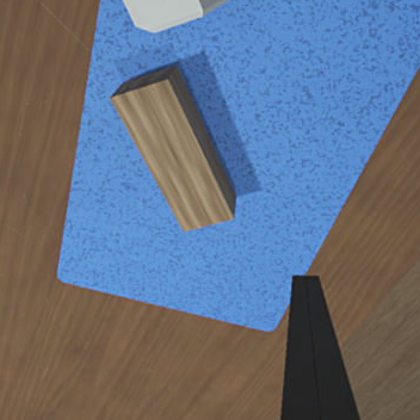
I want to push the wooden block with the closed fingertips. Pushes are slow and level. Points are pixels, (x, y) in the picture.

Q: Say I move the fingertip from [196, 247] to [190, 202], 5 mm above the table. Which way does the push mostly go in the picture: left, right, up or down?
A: up

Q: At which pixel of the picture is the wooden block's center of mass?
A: [180, 153]

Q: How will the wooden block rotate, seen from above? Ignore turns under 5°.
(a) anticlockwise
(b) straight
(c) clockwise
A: b
